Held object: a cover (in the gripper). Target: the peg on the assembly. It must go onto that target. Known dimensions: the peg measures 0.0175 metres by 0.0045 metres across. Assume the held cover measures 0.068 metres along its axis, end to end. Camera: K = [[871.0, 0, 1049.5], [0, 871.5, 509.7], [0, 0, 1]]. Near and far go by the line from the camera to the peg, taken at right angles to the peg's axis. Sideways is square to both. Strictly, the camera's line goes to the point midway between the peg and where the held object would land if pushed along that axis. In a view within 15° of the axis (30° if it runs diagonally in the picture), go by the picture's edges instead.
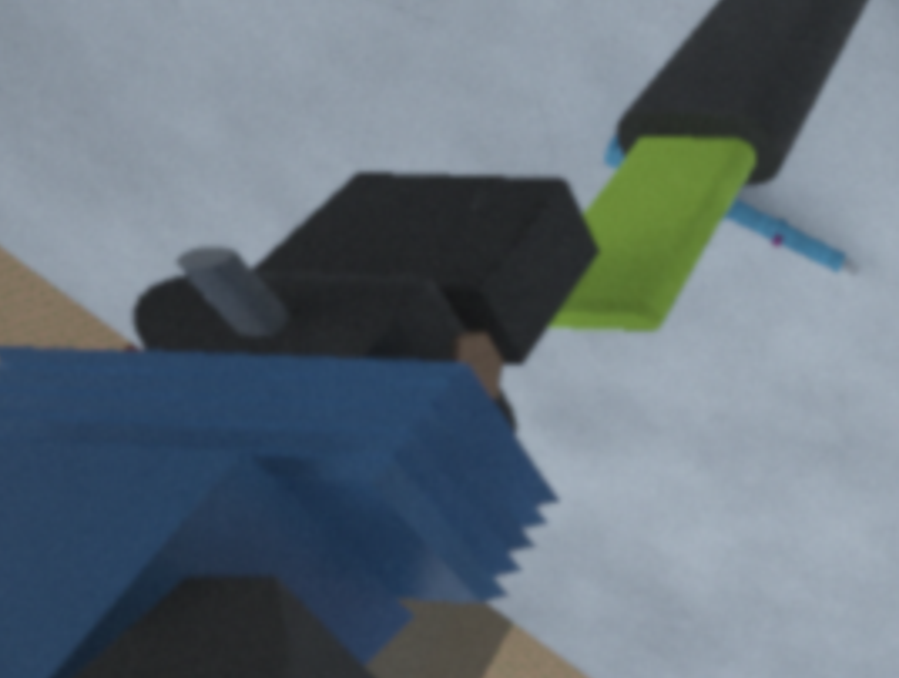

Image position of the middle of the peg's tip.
(584, 320)
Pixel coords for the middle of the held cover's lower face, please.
(483, 212)
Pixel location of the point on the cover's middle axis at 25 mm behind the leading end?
(343, 373)
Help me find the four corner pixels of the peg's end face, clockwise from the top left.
(517, 310), (644, 314), (651, 330), (525, 326)
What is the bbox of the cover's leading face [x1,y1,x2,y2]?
[354, 169, 603, 252]
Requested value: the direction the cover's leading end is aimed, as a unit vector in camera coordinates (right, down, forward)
[0.06, -0.77, 0.64]
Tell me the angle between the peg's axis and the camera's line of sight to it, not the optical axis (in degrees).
47 deg
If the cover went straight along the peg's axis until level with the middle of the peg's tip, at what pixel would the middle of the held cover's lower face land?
(488, 206)
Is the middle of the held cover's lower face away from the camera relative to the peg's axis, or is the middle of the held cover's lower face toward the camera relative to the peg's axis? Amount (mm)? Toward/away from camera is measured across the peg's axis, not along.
Toward, 6 mm
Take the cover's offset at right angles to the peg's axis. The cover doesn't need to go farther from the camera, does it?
Yes, it does.
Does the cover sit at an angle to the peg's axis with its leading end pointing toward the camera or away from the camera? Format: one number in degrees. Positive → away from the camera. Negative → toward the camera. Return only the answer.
-1
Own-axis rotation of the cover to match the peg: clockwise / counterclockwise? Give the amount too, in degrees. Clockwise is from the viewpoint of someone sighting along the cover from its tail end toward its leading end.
0 deg
